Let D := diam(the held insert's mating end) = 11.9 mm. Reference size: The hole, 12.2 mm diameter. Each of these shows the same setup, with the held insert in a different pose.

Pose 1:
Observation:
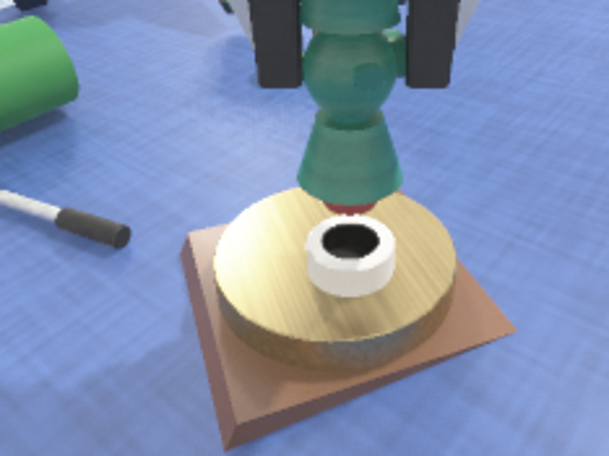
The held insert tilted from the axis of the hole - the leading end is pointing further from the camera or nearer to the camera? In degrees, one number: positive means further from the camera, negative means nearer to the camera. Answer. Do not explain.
0.0

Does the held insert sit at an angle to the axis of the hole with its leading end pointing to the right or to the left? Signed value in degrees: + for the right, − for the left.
0.0

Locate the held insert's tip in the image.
(350, 199)

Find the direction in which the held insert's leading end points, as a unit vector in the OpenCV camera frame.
[0.00, 0.90, 0.43]

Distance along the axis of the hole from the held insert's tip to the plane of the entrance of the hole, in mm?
10.5 mm

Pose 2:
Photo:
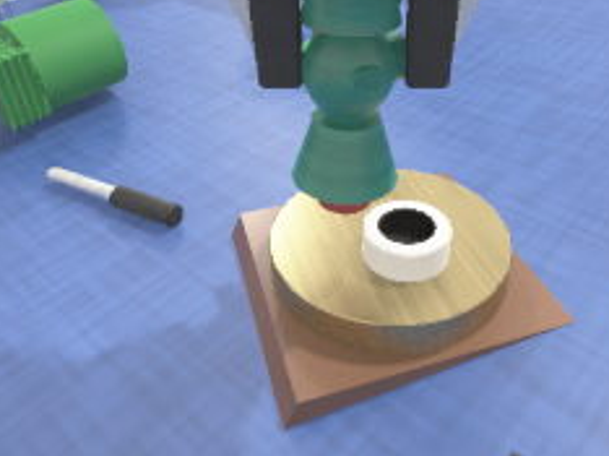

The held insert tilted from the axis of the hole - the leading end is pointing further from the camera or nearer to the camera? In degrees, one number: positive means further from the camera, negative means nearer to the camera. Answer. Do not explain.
0.0

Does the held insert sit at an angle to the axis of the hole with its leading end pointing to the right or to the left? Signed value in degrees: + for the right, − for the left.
-2.2

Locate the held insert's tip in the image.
(344, 198)

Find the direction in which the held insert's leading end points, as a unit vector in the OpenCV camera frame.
[-0.04, 0.89, 0.45]

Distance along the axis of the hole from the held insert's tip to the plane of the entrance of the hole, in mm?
7.5 mm

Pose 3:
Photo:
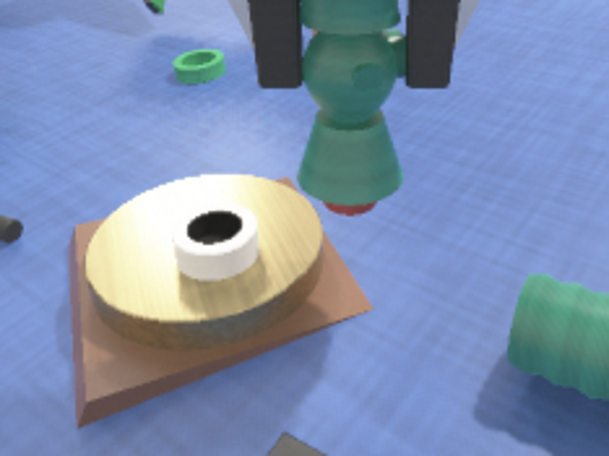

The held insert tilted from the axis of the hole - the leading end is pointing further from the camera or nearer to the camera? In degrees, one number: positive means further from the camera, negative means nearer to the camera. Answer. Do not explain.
0.0

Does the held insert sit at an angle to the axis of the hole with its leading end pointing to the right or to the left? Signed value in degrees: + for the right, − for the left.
0.0

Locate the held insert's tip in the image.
(350, 199)

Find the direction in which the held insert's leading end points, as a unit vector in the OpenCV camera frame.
[0.00, 0.90, 0.43]

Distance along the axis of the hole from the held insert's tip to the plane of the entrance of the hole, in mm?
11.7 mm

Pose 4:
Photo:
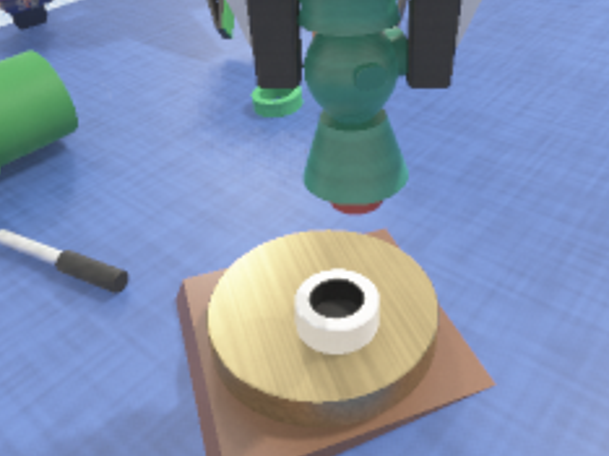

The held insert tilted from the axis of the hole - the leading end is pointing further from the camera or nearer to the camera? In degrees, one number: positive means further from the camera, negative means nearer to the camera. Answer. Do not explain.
-0.2

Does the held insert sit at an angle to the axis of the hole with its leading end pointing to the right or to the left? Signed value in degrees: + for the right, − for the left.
2.0

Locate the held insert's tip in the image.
(356, 198)

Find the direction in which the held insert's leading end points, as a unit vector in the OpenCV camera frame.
[0.04, 0.90, 0.44]

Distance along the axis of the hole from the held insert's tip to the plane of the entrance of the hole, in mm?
26.4 mm

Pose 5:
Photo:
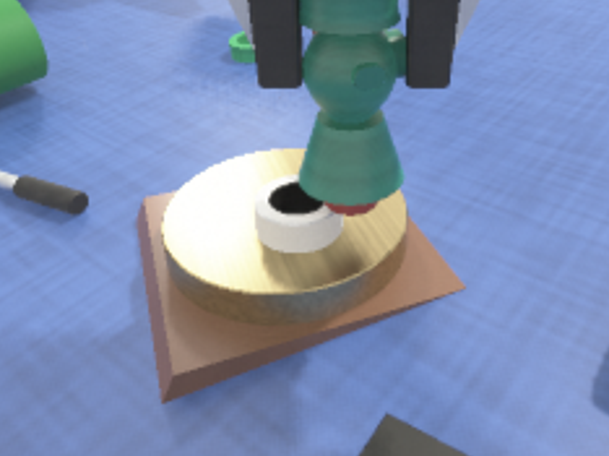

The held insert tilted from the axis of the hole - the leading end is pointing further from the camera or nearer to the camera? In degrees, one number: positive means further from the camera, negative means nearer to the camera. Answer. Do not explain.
0.0

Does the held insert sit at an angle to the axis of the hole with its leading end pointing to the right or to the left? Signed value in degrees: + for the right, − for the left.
0.2

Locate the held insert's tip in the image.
(351, 199)

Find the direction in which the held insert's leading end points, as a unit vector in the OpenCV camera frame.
[0.01, 0.90, 0.43]

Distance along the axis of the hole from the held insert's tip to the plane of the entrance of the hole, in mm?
1.4 mm

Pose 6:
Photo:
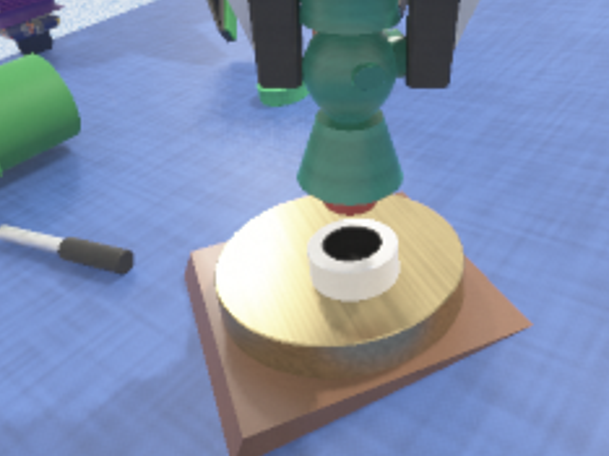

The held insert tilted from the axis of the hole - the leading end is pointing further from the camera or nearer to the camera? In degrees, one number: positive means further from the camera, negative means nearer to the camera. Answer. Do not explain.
3.2

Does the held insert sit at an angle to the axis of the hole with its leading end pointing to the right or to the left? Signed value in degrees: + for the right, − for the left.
-4.3

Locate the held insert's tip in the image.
(350, 199)

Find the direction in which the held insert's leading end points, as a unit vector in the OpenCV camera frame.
[0.00, 0.90, 0.43]

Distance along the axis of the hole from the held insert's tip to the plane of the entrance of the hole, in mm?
8.7 mm

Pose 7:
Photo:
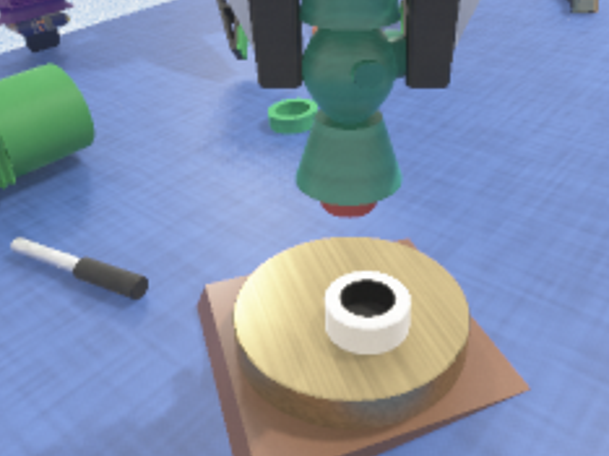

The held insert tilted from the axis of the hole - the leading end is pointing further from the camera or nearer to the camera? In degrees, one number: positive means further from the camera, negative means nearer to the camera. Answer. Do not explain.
0.0

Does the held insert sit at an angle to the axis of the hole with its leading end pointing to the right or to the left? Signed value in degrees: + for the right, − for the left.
0.1

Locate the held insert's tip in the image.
(348, 203)

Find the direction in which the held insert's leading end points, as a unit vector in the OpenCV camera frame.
[-0.01, 0.92, 0.39]

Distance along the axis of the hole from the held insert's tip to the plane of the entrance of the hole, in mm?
24.7 mm

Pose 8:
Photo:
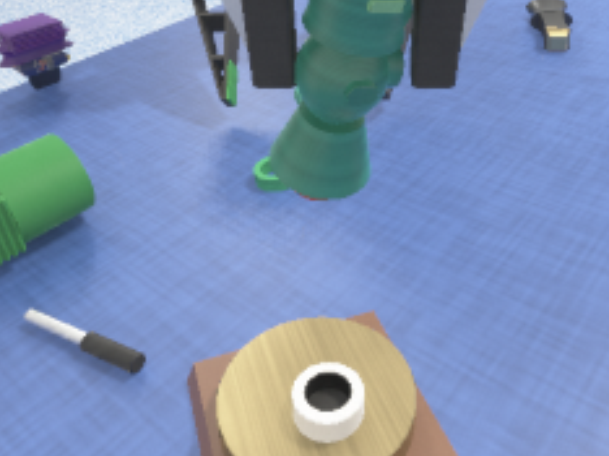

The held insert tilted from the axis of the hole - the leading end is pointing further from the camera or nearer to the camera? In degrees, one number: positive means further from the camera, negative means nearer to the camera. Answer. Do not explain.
12.9

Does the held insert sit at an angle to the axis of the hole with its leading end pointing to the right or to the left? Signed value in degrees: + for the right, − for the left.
-11.3

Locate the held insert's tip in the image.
(315, 181)

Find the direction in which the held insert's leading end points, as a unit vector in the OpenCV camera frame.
[-0.21, 0.77, 0.60]

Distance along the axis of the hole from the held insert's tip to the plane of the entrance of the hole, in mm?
66.2 mm
